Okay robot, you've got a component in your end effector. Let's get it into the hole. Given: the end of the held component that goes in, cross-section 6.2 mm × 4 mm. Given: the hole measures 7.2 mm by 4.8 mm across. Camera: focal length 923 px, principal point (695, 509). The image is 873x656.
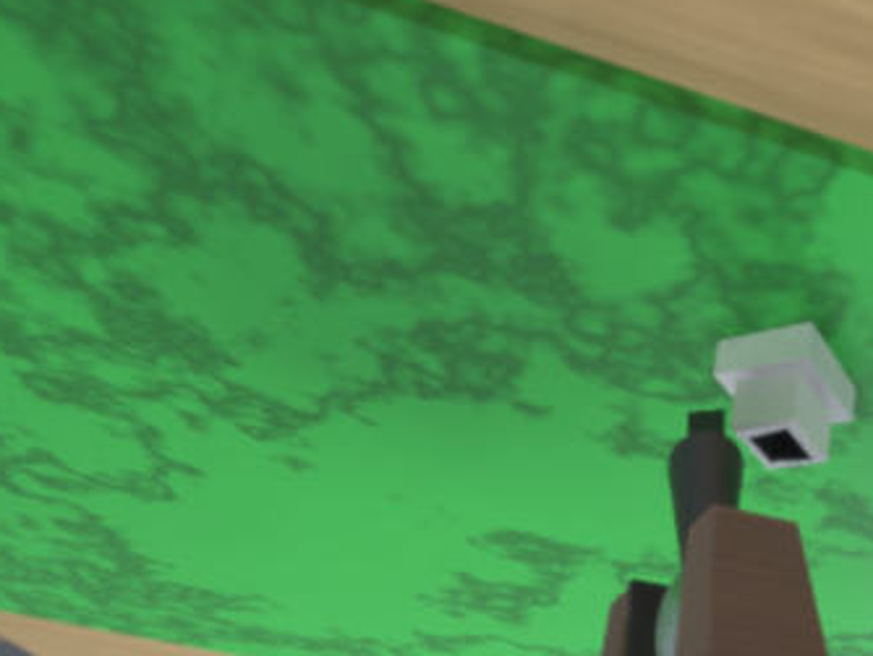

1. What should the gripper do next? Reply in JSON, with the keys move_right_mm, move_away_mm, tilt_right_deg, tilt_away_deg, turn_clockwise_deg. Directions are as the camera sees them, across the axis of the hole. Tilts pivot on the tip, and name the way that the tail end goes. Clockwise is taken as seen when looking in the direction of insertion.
{"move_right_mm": 8.7, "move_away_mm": 6.9, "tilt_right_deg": -8, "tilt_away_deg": 4, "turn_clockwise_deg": -29}
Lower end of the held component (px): (705, 424)
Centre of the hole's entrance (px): (779, 447)
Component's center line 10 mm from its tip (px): (705, 504)
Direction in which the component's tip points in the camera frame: [0.00, -0.88, 0.47]
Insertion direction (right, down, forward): [0.13, -0.90, 0.41]
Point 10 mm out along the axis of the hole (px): (771, 525)
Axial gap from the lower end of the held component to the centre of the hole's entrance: 0.0020 m
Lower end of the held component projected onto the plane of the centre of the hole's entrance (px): (707, 408)
